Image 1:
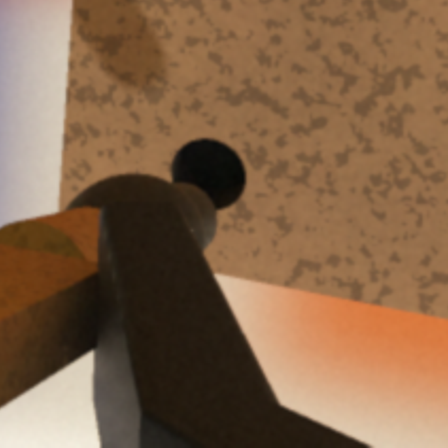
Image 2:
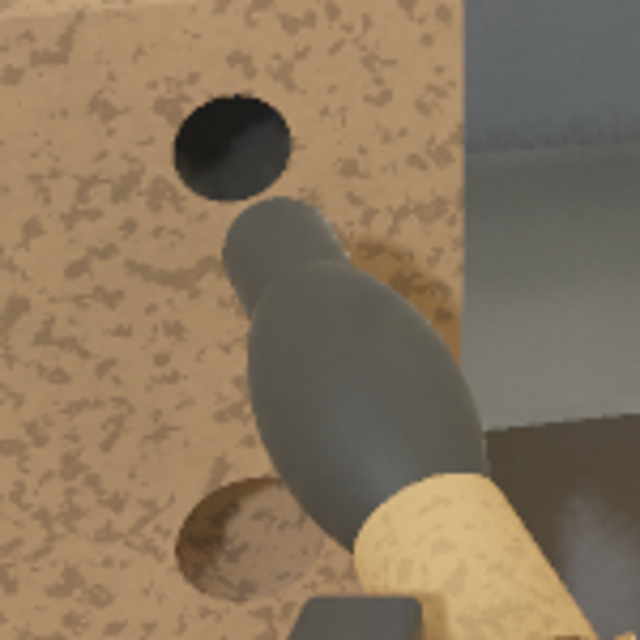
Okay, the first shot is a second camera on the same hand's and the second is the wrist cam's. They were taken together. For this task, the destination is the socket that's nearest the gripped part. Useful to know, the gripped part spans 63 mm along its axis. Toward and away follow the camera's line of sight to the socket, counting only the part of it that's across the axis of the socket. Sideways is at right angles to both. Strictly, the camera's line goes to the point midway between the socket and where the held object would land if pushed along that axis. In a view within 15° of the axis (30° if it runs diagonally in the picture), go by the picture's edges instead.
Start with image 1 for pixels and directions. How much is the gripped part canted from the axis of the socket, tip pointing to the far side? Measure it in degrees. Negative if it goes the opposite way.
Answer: 9
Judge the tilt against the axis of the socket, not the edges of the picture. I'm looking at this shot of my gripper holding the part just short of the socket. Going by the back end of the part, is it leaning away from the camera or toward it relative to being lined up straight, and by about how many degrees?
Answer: Toward the camera, 9°
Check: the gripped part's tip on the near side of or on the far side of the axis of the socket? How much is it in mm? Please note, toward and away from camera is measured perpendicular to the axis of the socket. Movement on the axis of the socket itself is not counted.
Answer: 0 mm
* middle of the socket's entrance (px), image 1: (208, 174)
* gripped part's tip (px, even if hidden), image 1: (185, 217)
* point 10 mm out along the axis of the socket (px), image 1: (187, 214)
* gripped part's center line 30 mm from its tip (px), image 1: (51, 279)
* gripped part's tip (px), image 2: (270, 233)
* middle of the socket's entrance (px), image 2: (232, 149)
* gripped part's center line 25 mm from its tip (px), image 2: (447, 566)
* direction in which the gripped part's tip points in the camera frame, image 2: [-0.46, -0.59, 0.66]
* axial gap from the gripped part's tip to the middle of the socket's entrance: 11 mm
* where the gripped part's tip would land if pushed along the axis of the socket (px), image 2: (233, 149)
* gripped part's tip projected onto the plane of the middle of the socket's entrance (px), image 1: (208, 174)
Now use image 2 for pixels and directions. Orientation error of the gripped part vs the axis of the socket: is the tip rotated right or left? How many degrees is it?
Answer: left, 3°
